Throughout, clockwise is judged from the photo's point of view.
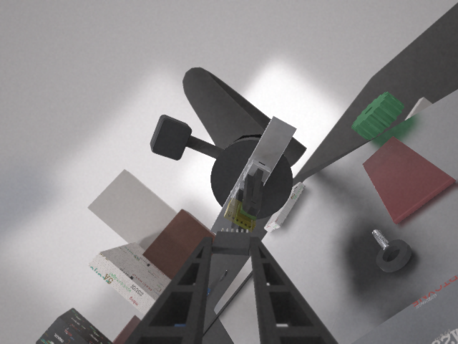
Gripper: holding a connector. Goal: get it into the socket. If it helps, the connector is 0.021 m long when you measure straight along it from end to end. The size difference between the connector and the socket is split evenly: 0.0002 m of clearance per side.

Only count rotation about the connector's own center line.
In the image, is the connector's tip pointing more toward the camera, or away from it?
away

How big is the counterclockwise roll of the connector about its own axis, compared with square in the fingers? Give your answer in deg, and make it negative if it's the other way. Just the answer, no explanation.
0
